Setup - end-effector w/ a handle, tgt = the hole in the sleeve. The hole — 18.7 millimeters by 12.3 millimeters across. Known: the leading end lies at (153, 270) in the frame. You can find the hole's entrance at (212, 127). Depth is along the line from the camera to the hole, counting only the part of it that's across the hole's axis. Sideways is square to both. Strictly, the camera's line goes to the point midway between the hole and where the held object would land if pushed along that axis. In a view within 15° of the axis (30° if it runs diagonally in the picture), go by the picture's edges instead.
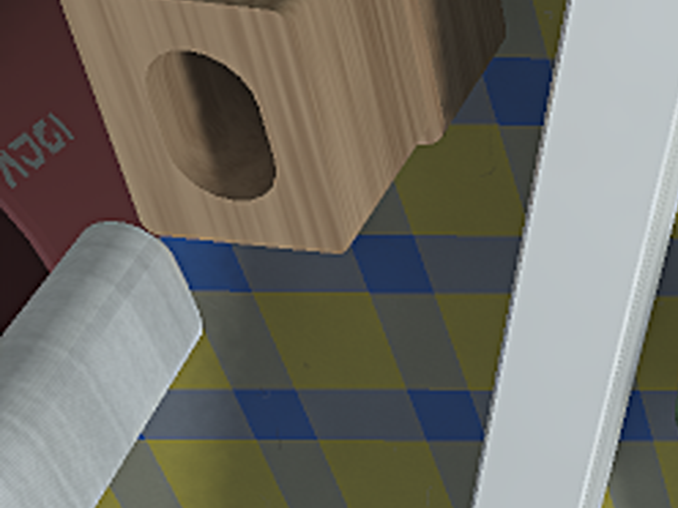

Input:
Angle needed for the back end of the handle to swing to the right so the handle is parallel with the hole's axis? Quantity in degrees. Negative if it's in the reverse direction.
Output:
-2
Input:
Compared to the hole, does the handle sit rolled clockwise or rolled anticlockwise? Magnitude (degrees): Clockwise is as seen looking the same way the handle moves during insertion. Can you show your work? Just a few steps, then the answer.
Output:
Across its leading end, its midline runs from (134, 232) to (172, 308)
Matched to the hole, that would run from (140, 232) to (166, 308)
So it's rolled about 8° anticlockwise
Answer: Anticlockwise, 8 degrees
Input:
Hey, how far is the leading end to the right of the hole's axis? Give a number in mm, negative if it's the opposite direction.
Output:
4.4
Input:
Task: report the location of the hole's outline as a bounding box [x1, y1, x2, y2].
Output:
[145, 50, 276, 200]
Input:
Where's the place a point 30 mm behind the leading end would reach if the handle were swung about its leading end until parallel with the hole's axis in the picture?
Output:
(31, 421)
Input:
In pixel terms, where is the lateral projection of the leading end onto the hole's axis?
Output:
(113, 241)
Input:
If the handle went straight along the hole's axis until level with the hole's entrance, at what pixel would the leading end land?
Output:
(247, 156)
